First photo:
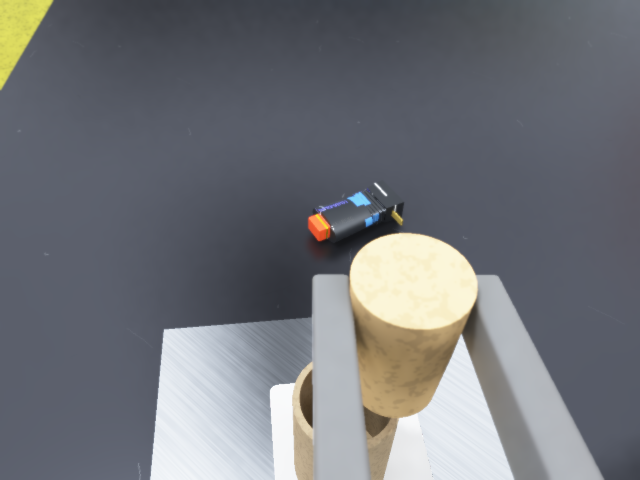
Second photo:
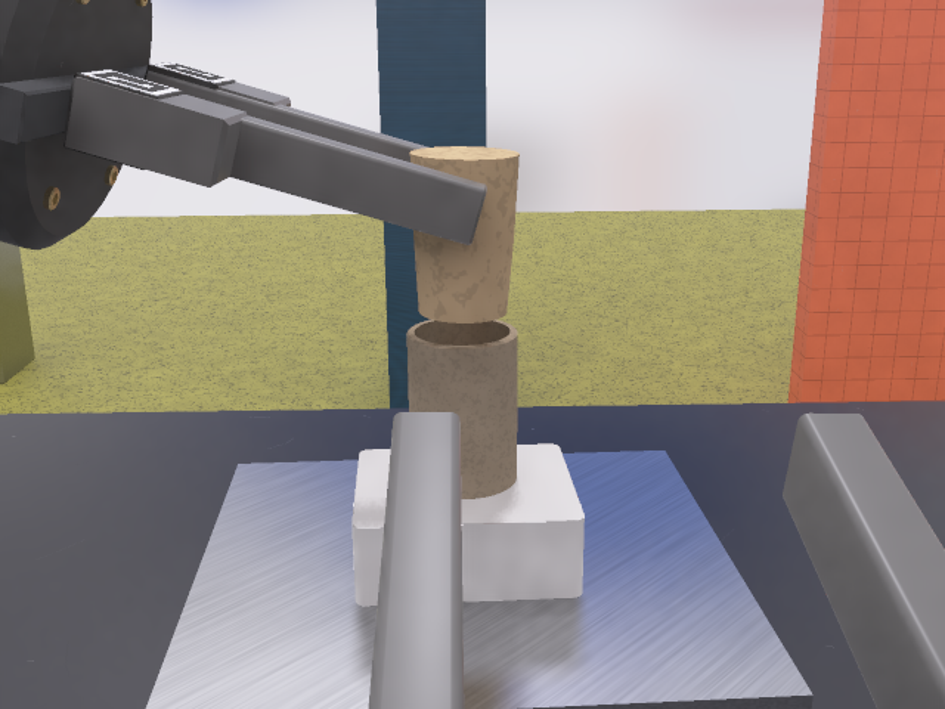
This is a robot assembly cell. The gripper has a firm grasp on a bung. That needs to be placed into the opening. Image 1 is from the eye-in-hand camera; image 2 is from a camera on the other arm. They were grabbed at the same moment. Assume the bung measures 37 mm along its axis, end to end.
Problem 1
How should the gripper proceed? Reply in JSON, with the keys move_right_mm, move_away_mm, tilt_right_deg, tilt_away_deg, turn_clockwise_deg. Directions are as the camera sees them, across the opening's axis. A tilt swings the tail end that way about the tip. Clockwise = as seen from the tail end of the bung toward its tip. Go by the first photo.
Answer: {"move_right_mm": -10.1, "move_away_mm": -3.0, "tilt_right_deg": 0, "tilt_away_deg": -1, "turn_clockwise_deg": 0}
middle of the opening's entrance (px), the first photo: (346, 397)
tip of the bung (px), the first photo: (392, 378)
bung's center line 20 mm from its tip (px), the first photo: (402, 328)
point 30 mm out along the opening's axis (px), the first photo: (354, 327)
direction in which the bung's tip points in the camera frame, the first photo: [-0.02, 0.71, 0.71]
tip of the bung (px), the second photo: (462, 311)
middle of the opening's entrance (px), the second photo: (462, 331)
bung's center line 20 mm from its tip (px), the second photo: (463, 226)
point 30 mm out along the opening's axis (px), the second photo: (460, 209)
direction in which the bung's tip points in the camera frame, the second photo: [-0.01, 0.95, 0.30]
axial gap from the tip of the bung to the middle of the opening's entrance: 8.0 mm
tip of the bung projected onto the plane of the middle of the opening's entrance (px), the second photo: (463, 343)
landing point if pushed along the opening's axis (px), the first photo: (388, 394)
